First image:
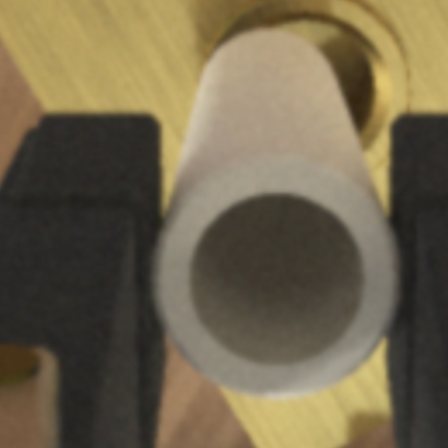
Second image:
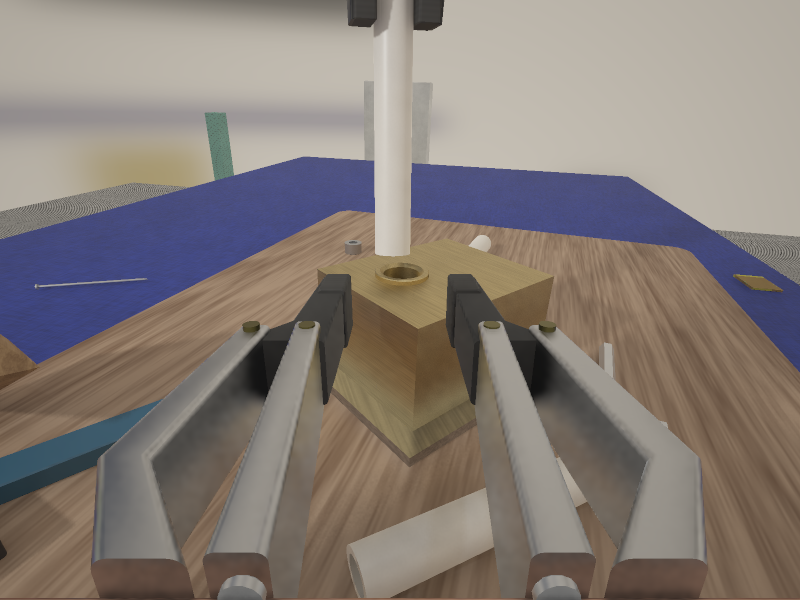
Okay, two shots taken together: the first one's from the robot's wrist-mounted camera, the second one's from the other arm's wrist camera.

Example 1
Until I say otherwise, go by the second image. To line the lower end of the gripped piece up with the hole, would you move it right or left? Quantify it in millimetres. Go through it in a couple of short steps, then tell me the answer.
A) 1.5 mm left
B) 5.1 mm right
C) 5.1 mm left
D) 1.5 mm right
Leading end at (392, 253), hole at (401, 270)
Gap along the axis ≈ 8.7 mm
Pushed straight in, it lands at (392, 269)
Its miss has a component of 9.8 px left
Scale that way ≈ 1.92 px/mm
Offset = 9.8 / 1.92 = 5.1 mm
Answer: B
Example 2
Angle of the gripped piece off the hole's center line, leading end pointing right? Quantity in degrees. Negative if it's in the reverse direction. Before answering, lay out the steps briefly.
Leading end at (392, 253)
50 mm back along its center line: (392, 150)
If it were straight, that would be at (395, 150)
The difference has a component of 2.4 px left
At about 2.11 px/mm, that's 2.4 / 2.11 = 1.1 mm
Its rear end leans asin(1.1 / 50) = 1° that way, so its leading end points right
Answer: 1
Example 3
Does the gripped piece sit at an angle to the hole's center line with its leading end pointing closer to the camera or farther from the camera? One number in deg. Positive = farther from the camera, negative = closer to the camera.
-10
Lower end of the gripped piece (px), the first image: (268, 99)
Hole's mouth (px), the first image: (304, 95)
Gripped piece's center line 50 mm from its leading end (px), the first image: (270, 150)
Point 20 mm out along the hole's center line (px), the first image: (306, 140)
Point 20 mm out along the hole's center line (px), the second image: (403, 233)
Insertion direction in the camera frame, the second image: [-0.03, 0.90, 0.43]
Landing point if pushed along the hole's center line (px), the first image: (268, 80)
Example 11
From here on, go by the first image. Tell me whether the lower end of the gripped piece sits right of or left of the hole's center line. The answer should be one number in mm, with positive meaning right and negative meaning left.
-4.8
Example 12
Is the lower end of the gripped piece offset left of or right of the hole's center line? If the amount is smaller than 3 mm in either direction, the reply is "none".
Left
